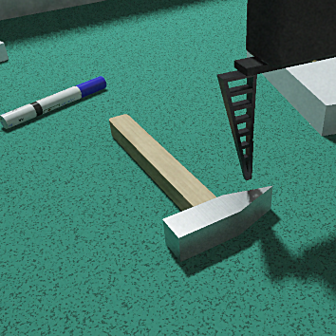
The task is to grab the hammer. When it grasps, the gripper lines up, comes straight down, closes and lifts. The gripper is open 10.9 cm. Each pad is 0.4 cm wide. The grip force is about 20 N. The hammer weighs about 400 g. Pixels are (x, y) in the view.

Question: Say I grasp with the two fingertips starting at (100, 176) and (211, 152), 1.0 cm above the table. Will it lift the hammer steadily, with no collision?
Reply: No
